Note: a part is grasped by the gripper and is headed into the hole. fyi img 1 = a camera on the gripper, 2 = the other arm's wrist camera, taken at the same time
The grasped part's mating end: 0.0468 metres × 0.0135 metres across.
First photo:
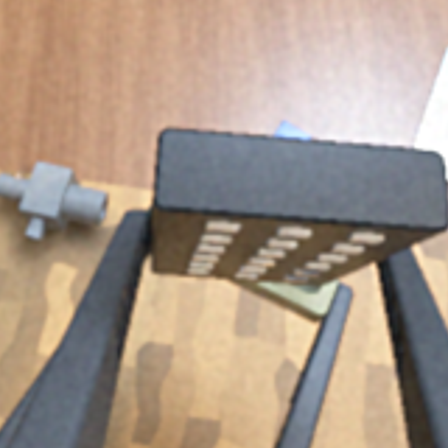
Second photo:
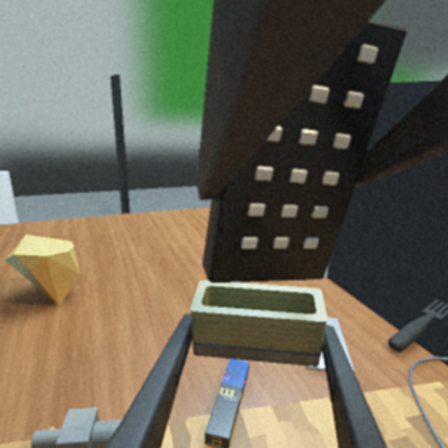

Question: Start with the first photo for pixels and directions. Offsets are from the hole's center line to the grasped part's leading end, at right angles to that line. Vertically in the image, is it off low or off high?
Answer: Low

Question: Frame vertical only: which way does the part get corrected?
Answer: Toward the top

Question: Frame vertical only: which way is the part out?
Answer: Toward the bottom

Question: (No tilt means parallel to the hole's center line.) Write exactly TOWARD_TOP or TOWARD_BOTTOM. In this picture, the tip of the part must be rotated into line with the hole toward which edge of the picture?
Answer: TOWARD_BOTTOM

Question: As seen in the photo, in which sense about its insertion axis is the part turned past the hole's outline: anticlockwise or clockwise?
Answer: anticlockwise

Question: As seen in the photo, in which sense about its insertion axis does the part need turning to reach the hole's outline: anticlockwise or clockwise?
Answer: clockwise

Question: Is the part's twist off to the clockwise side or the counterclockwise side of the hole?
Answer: counterclockwise

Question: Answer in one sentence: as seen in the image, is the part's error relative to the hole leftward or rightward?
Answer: Its error is leftward.

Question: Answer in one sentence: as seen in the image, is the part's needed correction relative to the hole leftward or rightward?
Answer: Its needed correction is rightward.

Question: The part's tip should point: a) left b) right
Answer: b
